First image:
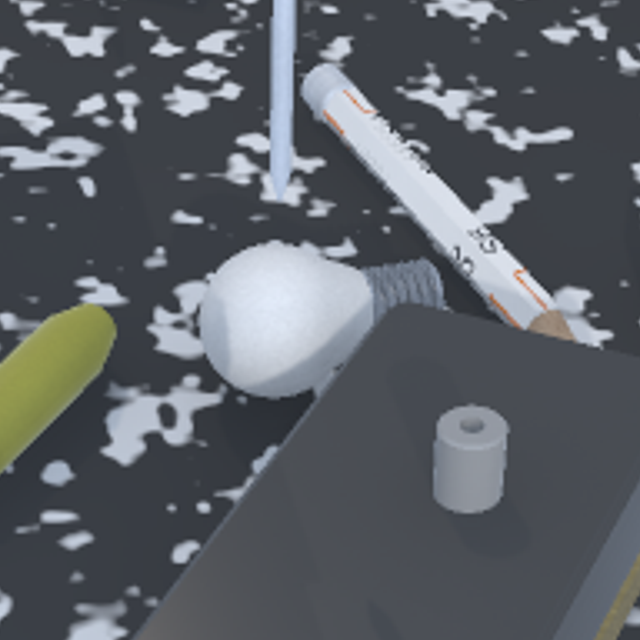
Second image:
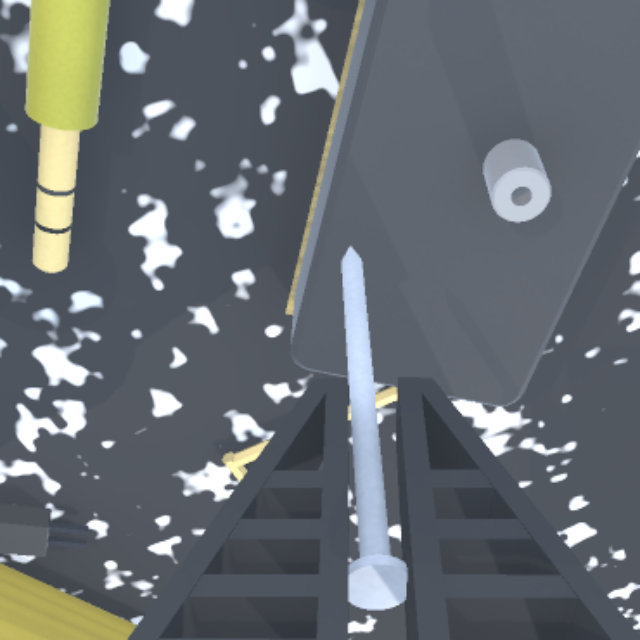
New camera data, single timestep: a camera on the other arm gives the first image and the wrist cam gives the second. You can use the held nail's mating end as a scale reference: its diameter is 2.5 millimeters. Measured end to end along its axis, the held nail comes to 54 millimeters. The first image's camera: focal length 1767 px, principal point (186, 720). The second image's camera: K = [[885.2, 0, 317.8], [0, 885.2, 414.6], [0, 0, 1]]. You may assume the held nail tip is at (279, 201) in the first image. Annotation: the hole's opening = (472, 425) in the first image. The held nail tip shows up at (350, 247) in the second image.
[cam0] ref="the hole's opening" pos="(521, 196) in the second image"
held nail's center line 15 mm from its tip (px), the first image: (282, 85)
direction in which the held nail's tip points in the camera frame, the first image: [0.02, 0.67, 0.74]
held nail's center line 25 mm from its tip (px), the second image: (360, 367)
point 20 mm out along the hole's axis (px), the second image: (543, 263)
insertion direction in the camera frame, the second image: [0.03, -0.64, 0.77]
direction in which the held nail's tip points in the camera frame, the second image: [-0.01, -0.64, 0.77]
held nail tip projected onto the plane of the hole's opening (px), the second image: (350, 161)
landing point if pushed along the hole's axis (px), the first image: (282, 376)
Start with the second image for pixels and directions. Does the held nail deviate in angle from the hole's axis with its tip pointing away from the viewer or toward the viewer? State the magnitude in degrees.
1° toward
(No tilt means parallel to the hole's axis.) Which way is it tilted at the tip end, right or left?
left
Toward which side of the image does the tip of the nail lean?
Left
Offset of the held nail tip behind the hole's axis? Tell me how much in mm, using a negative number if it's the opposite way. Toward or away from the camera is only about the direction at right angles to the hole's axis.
-11
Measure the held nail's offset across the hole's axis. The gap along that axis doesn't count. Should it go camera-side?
No.
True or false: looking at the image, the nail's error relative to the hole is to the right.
False
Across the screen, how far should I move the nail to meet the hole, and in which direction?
24 mm to the right
